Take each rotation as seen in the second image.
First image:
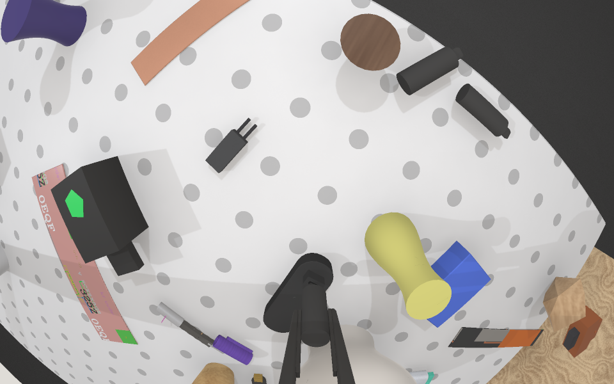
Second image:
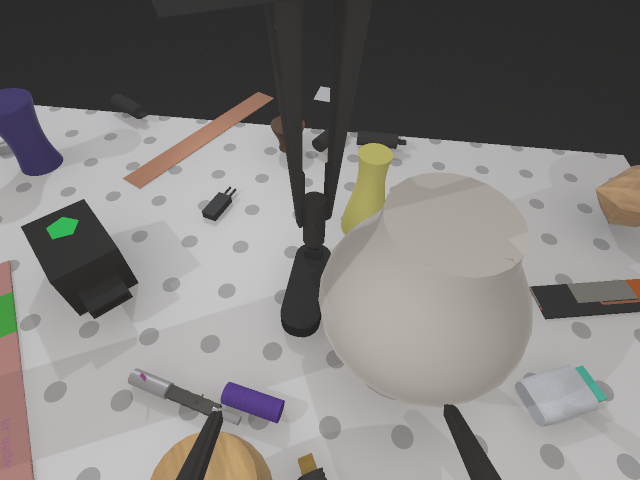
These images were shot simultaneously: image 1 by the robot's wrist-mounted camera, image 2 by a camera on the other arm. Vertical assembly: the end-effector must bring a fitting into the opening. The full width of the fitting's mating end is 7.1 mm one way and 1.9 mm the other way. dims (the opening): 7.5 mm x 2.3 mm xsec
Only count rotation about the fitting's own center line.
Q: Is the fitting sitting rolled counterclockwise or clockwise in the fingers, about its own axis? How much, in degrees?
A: 30° clockwise

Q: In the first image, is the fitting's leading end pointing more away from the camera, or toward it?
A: away

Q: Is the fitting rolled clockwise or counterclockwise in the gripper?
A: clockwise
